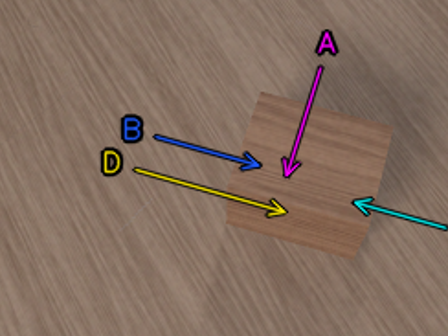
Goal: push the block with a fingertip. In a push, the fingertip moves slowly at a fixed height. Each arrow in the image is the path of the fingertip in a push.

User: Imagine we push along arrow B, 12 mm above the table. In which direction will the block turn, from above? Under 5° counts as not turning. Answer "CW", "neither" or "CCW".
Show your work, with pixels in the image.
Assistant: The push goes from (155, 136) to (258, 165).
In the image, it goes mostly right.
The center of mass is at (307, 176).
The push's line passes through the center of mass.
Pushing right, through the center of mass, slides it with almost no turn.
Answer: neither
